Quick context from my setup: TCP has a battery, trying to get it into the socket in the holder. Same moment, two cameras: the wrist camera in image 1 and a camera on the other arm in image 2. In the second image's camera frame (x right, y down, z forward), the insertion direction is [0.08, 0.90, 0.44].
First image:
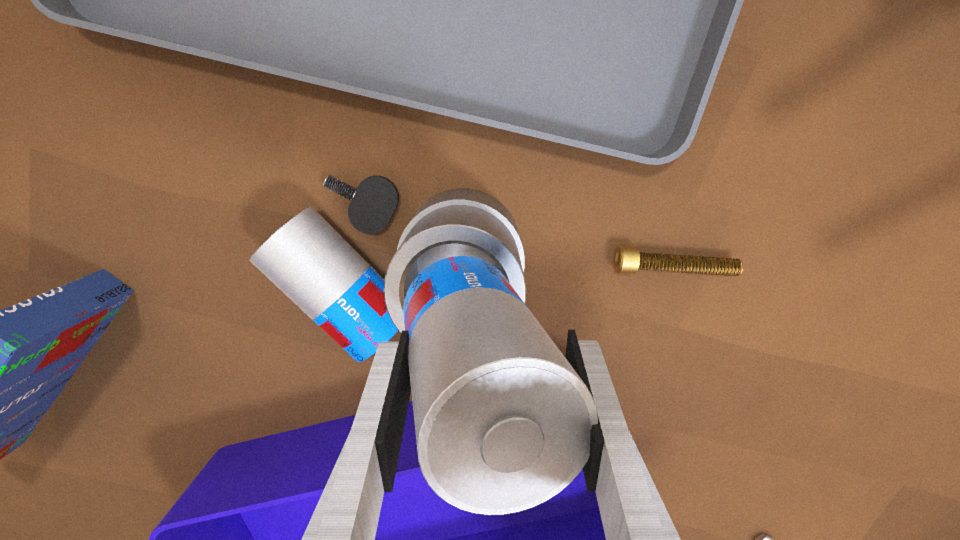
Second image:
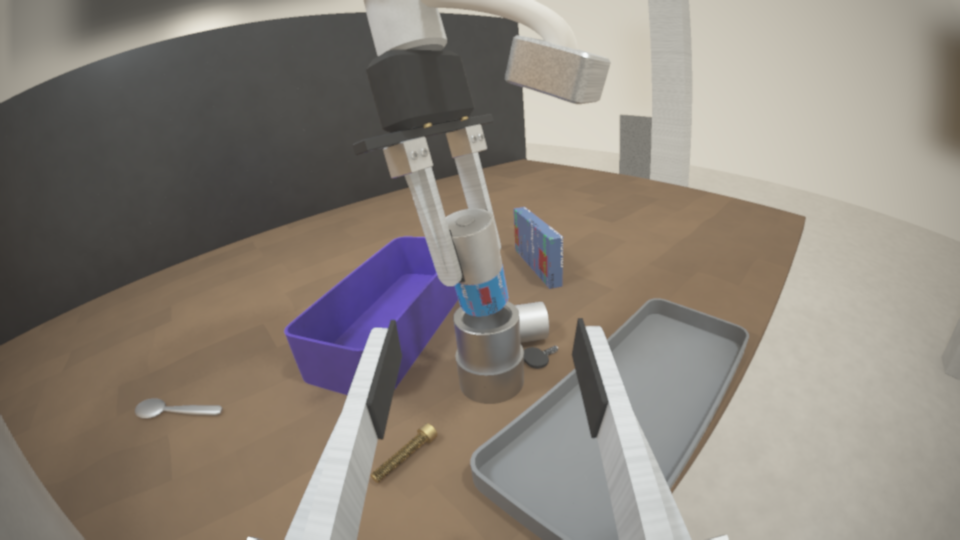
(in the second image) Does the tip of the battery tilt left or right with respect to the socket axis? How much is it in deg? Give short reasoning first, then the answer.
Tip at [484, 299]
50 mm back along its center line: [469, 237]
If it were straight, that would be at [478, 230]
The difference has a component of 9.7 px left
At about 1.64 px/mm, that's 9.7 / 1.64 = 5.9 mm
Its rear end leans asin(5.9 / 50) = 7° that way, so its tip points right
So: Right, 7°

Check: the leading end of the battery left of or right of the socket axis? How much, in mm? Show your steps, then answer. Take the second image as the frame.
Tip at [484, 299], socket at [486, 314]
Gap along the axis ≈ 13.4 mm
Pushed straight in, it lands at [485, 316]
Its miss has a component of 0.9 px left
Scale that way ≈ 1.44 px/mm
Offset = 0.9 / 1.44 = 0.6 mm
So: Left, 0.6 mm

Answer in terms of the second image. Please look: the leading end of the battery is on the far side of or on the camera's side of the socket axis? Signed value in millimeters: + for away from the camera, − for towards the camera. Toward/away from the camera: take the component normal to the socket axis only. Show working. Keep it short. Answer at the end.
The second image: tip at [484, 299], socket at [486, 314]
The first image: tip at [459, 308], socket at [454, 294]
Let g be the gap along the axis, d the offset away from the second image's camera, and s the offset to the right in the second image
s ≈ -0.6 mm
In the second image it looks 10.2 mm out along the axis: 0.84 g + 0.54 d = 10.2
In the first image it looks 2.0 mm across the axis (right is positive): -0.7 d - 0.71 s = 2.0
Solving: g = 13.6 mm, d = -2.2 mm
So: -2.2

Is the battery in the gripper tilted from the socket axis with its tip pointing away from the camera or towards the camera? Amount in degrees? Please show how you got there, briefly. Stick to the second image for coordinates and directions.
If it were straight, the battery would be seen about 60° from end-on
It's seen about 51° from end-on
Its rear end leans 60 - 51 = 9° towards the camera, so its tip points away from the camera
So: Away, 9°

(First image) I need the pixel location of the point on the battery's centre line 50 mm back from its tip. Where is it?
[497, 405]

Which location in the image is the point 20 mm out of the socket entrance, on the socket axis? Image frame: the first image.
[450, 320]

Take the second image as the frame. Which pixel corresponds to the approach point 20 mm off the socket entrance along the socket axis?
[484, 289]

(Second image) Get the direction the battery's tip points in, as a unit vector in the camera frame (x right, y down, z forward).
[0.19, 0.80, 0.57]

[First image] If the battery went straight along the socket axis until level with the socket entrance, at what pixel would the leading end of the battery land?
[461, 292]

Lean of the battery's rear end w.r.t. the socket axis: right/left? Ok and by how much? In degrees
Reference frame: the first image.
Right, 12°

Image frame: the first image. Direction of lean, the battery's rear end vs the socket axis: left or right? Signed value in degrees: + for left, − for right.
-12
